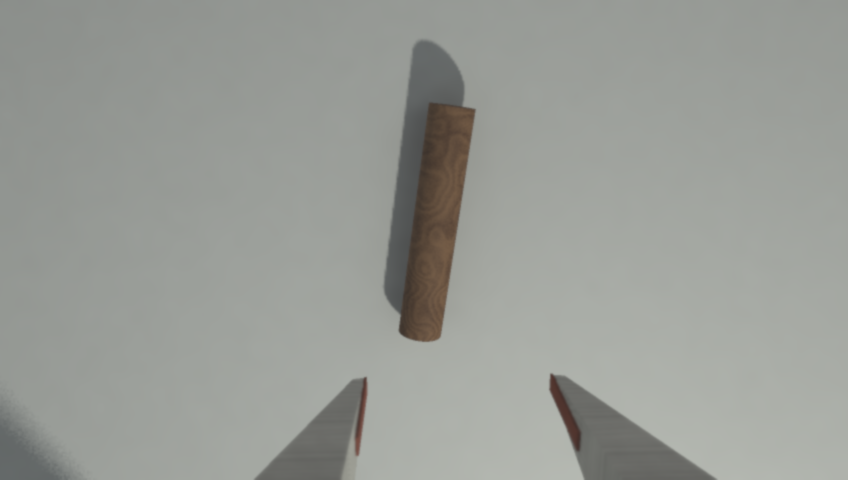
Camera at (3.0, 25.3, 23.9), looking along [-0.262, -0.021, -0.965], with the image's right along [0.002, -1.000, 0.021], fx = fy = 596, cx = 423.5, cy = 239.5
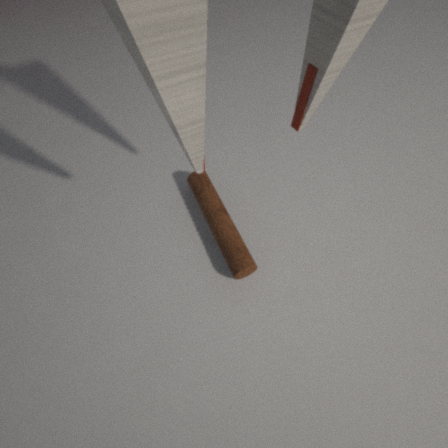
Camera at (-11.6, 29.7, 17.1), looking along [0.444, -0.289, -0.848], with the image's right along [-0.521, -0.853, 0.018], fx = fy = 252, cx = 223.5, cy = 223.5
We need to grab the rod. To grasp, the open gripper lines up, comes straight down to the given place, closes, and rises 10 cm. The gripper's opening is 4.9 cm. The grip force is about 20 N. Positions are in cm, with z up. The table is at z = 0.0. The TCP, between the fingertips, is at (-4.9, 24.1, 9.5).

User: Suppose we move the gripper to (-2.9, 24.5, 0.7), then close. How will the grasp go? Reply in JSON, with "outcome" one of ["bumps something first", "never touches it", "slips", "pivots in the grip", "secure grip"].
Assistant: {"outcome": "secure grip"}

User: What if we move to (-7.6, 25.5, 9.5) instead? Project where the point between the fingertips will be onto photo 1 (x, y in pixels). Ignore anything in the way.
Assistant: (403, 472)
